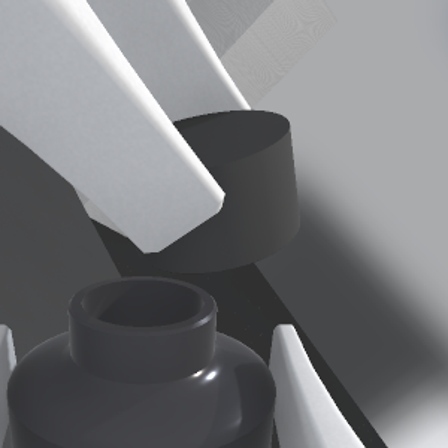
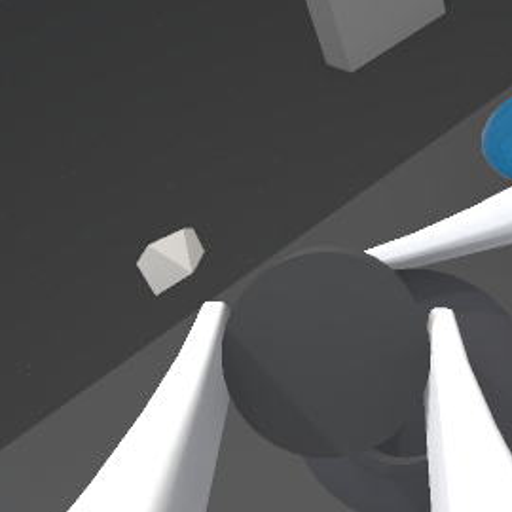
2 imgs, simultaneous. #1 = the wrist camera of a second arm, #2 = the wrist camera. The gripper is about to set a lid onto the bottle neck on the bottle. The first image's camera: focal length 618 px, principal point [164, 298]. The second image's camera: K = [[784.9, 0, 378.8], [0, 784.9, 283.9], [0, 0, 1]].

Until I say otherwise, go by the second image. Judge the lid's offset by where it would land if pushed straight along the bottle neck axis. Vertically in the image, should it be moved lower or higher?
Lower
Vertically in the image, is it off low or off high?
High
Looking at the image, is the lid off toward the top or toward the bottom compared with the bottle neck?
It's off toward the top of the image.
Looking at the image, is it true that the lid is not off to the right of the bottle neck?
Yes
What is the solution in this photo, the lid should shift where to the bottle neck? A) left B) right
B
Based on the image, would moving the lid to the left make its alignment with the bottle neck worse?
Yes
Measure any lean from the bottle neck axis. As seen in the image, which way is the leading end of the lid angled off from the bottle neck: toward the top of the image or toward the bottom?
top
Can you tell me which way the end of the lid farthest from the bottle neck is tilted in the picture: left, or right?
Right
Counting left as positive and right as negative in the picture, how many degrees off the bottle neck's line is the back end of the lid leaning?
-11°
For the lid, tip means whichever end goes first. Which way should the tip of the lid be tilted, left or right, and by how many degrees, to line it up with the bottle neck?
Right, 11 degrees
